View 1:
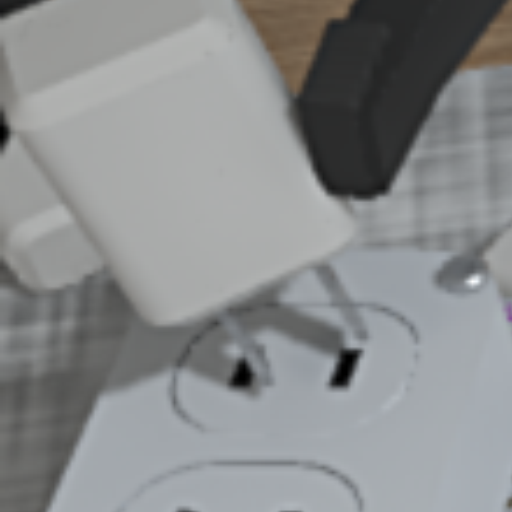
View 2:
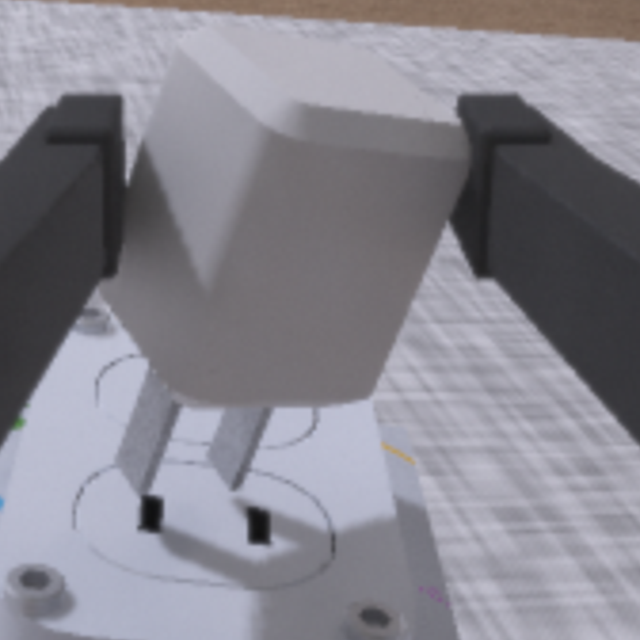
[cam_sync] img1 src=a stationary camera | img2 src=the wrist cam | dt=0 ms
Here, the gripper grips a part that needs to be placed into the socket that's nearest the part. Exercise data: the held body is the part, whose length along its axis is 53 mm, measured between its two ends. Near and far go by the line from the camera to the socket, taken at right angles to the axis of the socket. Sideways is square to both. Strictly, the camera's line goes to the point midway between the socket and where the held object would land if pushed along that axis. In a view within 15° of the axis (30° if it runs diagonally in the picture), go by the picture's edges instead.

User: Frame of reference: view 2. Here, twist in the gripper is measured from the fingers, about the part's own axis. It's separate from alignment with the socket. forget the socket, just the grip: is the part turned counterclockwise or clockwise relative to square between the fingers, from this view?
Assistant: counterclockwise
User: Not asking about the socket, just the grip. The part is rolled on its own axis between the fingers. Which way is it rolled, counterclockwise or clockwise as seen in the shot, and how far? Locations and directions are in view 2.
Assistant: Counterclockwise, 28.8°
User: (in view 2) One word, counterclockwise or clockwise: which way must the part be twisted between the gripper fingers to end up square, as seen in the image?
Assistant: clockwise
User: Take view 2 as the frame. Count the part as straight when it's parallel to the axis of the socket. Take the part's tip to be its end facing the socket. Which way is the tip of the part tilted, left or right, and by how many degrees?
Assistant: Left, 11.5 degrees
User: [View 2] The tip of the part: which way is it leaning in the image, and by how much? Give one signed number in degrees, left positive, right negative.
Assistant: 11.5°
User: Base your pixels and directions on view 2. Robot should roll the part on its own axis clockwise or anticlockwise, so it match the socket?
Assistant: clockwise
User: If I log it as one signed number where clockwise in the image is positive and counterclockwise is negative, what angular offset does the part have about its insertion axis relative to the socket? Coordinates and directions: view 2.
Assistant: -29.5°
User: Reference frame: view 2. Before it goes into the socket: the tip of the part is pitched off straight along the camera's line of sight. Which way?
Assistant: Away from the lens
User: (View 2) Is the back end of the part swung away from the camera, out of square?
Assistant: No
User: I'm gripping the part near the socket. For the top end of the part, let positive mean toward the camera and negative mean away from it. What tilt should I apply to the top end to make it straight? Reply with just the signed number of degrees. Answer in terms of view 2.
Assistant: -1.8
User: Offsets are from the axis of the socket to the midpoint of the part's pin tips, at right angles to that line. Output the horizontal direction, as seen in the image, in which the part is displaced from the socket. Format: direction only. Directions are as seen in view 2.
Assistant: left
